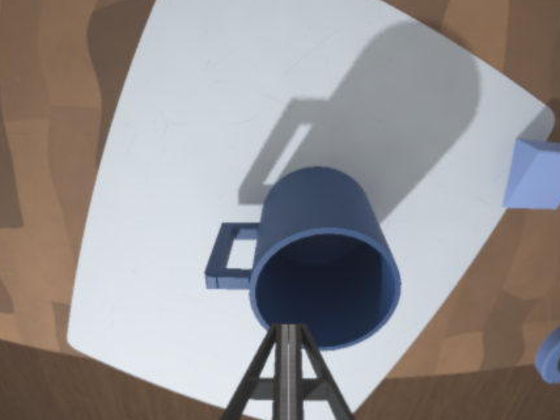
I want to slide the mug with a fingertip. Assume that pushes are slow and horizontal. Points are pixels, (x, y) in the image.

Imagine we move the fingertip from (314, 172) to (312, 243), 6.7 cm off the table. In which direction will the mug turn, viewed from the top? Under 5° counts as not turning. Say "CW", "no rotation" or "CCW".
no rotation
